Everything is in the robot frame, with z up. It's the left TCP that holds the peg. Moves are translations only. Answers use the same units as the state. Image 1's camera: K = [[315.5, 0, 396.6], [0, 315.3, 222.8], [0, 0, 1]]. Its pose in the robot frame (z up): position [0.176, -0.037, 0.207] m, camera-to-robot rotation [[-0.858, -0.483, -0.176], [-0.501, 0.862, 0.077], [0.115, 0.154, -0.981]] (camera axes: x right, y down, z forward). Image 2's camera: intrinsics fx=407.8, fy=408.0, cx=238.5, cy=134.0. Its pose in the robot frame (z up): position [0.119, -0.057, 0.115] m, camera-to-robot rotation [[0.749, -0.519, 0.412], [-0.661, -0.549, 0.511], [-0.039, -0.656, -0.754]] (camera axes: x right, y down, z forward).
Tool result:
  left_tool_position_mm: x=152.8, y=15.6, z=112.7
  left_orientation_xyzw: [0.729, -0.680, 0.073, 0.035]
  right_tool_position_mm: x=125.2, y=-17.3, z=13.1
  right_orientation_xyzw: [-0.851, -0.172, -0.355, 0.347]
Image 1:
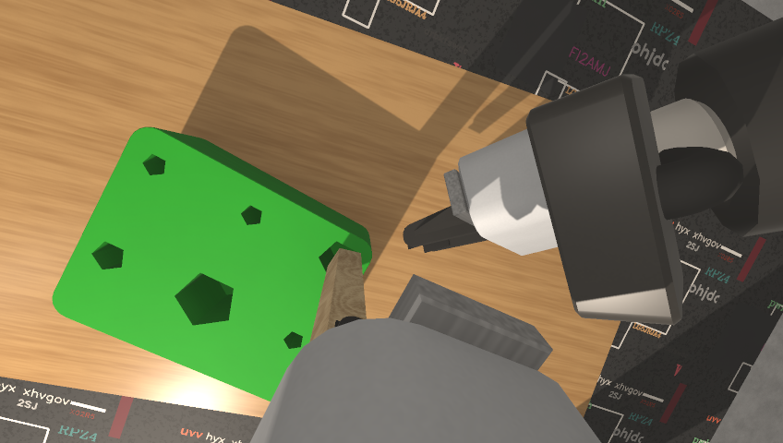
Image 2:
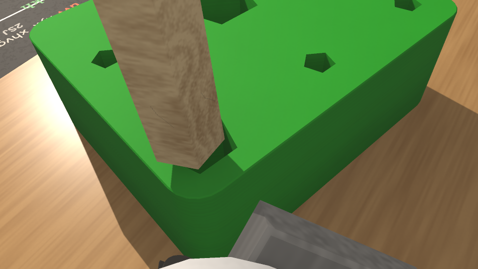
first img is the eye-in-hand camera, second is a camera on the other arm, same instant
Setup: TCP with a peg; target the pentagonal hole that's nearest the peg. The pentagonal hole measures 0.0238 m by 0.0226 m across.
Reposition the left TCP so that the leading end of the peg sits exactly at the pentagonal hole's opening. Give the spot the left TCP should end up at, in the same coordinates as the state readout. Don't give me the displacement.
x=157.2, y=17.2, z=108.8
